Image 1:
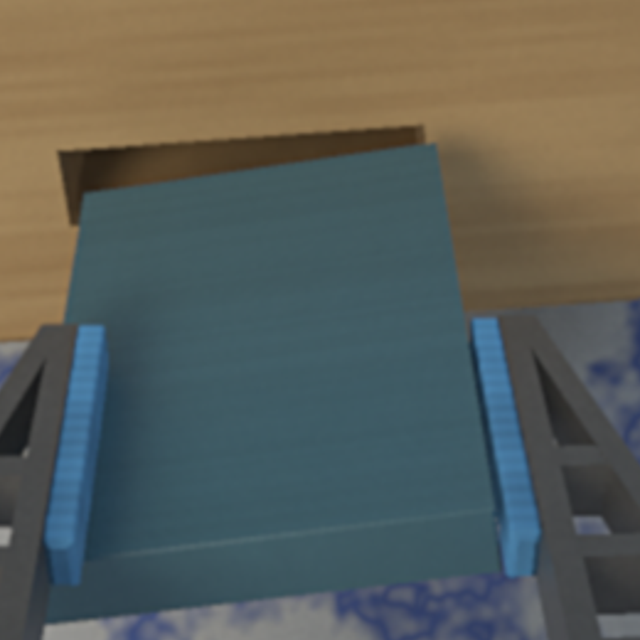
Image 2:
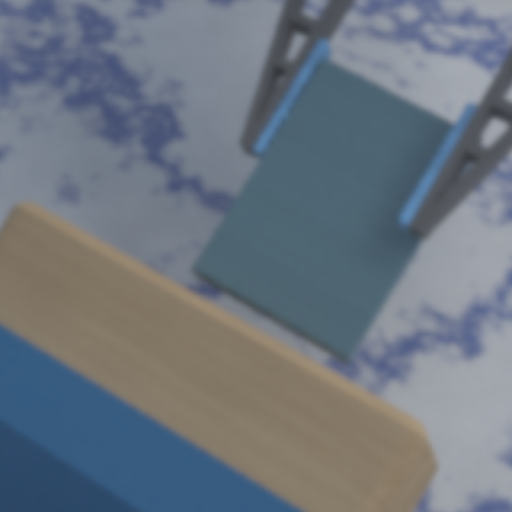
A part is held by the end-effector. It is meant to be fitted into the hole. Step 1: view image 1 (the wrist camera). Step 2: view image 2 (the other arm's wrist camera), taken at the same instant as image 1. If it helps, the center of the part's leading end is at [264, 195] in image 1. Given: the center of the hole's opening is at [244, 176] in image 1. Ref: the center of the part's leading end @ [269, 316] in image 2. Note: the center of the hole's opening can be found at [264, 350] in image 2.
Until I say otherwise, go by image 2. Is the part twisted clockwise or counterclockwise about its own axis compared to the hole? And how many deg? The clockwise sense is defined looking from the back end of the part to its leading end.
counterclockwise, 5°
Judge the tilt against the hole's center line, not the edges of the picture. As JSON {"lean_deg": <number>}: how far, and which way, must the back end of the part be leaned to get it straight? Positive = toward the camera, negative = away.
{"lean_deg": 3}
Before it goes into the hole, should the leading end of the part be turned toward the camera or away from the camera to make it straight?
away
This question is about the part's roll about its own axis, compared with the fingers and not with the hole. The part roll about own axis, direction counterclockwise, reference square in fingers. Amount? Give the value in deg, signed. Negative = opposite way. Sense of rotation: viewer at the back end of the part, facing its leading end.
9
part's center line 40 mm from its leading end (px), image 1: [263, 497]
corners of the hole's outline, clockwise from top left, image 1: [56, 150], [424, 124], [427, 202], [70, 227]
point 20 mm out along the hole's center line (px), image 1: [241, 293]
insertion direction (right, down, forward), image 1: [-0.01, -0.55, 0.84]
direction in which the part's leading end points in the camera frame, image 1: [0.00, -0.59, 0.81]
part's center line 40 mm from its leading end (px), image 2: [382, 135]
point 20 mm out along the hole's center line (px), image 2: [320, 256]
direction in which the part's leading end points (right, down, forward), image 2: [-0.53, 0.84, -0.11]
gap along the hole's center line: 6 mm
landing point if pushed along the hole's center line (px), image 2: [253, 343]
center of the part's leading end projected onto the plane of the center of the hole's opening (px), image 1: [264, 165]
